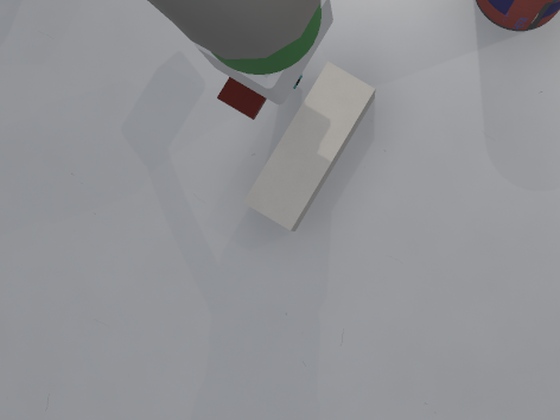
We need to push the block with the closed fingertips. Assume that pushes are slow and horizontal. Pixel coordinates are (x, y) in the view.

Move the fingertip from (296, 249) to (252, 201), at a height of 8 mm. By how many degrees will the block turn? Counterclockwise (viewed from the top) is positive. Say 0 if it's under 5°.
-22
